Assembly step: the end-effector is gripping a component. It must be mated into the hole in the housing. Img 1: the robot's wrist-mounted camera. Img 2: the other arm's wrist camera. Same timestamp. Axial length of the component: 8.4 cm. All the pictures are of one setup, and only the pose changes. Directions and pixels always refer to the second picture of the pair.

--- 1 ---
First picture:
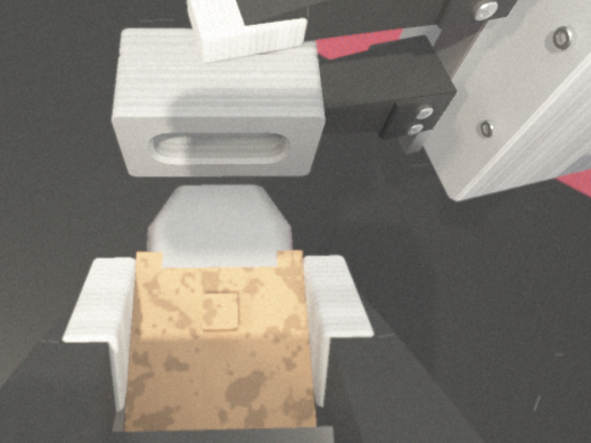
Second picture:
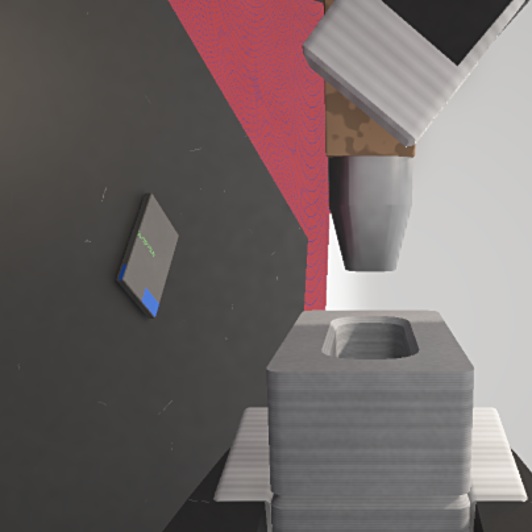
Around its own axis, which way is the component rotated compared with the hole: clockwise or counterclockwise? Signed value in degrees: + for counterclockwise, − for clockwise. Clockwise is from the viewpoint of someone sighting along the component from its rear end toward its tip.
0

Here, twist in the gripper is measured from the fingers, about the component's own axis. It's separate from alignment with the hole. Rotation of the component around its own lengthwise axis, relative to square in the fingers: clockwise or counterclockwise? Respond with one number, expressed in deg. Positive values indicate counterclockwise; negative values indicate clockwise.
0

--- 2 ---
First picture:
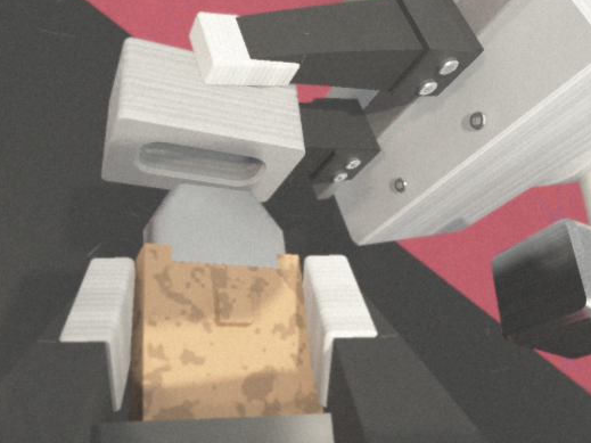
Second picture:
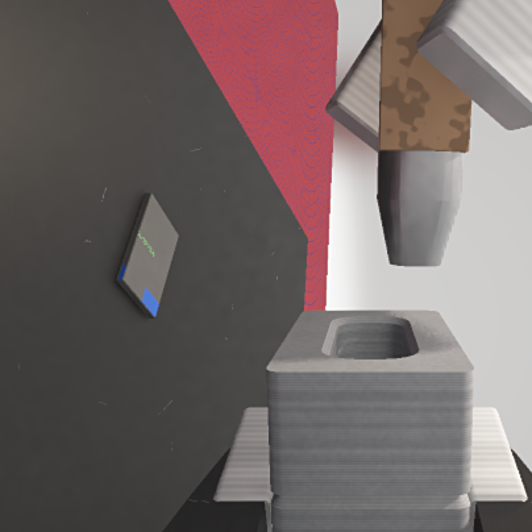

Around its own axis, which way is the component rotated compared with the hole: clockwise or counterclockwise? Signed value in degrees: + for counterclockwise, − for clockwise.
-1

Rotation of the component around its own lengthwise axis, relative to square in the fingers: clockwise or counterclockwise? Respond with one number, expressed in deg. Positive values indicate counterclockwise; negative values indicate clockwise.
-20

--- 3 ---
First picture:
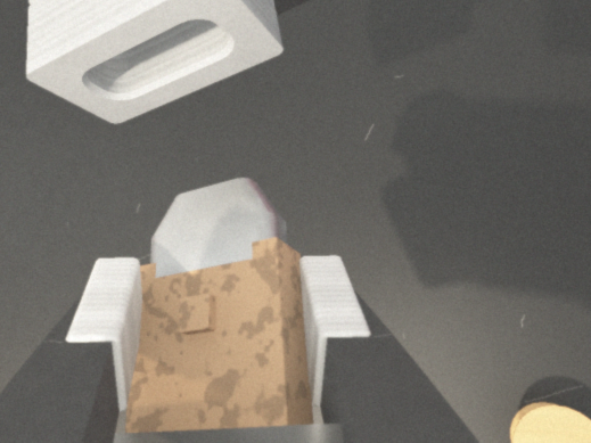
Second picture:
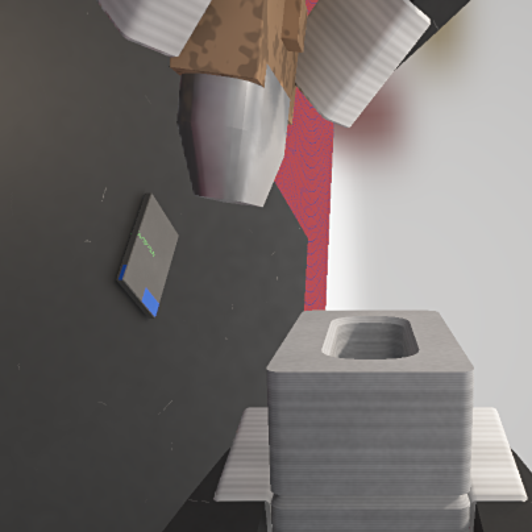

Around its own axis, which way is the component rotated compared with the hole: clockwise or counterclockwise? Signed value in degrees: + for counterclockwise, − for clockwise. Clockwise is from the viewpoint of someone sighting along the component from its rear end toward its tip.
-1

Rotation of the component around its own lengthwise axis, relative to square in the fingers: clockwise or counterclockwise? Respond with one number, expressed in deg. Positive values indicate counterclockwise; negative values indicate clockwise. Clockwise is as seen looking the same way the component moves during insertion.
+31
